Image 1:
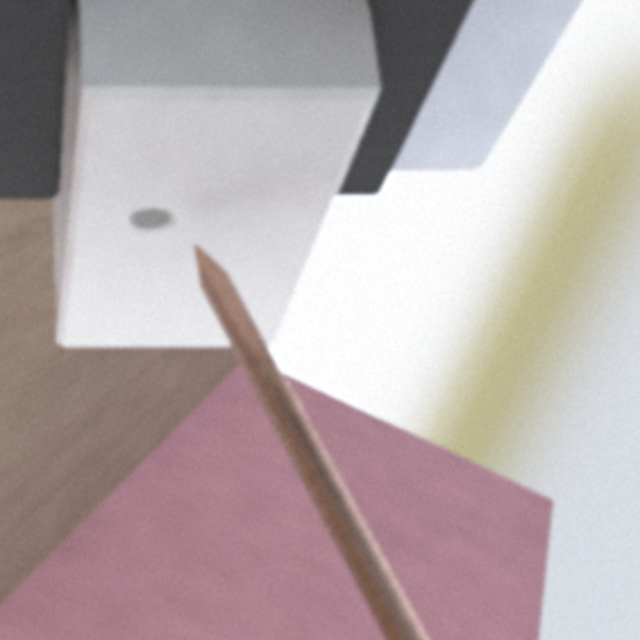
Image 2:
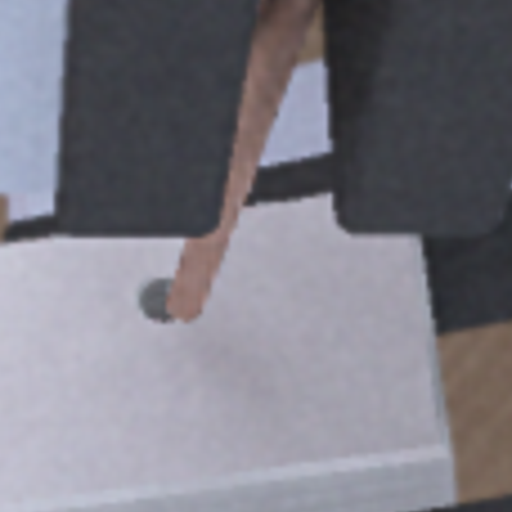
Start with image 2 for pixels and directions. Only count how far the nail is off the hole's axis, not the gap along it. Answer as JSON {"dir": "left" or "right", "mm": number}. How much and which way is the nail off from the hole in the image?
{"dir": "right", "mm": 0.6}
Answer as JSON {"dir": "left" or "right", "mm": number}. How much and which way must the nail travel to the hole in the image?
{"dir": "left", "mm": 0.6}
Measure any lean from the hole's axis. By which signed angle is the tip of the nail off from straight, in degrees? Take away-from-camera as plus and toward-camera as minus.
+20°
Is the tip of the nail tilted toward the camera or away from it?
away
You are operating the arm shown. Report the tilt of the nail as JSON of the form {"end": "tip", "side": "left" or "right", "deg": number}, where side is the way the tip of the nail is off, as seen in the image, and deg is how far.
{"end": "tip", "side": "left", "deg": 7}
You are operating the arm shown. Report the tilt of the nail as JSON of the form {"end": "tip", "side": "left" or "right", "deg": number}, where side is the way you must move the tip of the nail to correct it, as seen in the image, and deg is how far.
{"end": "tip", "side": "right", "deg": 7}
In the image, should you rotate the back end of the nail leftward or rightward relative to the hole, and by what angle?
Leftward, 7°
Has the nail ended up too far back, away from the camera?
No
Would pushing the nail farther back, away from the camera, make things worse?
No
